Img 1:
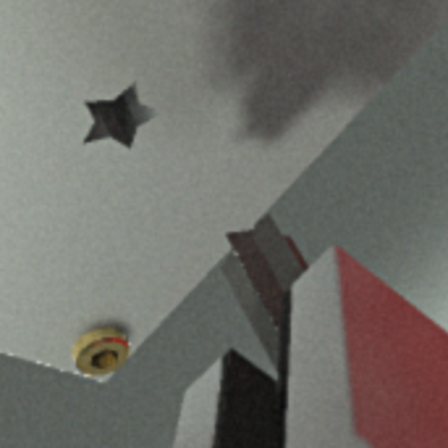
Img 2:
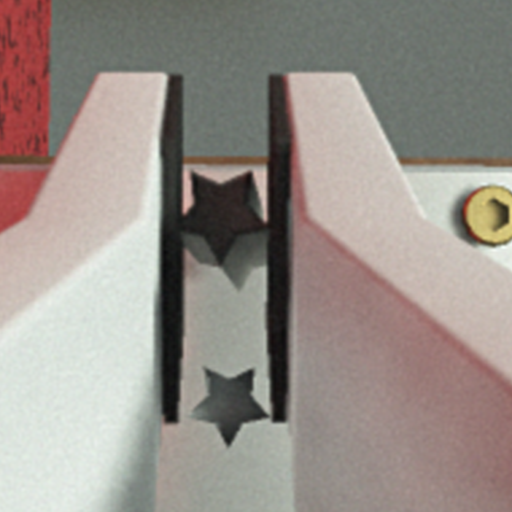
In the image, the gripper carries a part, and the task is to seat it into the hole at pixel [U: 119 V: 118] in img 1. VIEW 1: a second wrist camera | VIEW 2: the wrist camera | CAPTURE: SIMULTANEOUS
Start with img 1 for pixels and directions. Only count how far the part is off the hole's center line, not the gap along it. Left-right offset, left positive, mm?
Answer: -6 mm
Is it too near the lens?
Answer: No
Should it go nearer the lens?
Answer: Yes
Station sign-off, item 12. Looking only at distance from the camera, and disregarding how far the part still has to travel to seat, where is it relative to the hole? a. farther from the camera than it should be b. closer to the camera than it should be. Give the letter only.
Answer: a
